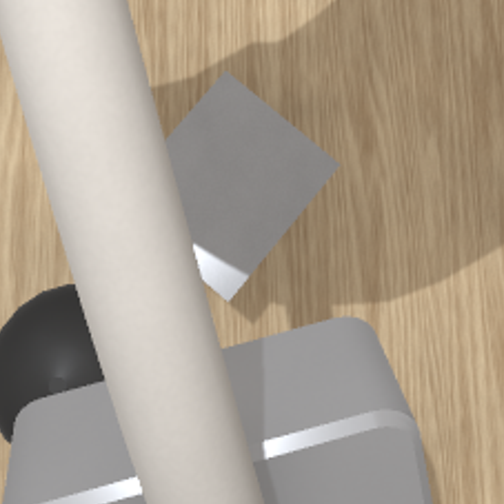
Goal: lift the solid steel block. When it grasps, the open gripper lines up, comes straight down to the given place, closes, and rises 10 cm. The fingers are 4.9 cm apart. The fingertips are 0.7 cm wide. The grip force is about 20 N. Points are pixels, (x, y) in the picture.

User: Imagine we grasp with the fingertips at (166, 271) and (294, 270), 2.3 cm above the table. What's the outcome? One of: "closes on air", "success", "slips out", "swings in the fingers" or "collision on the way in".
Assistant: slips out
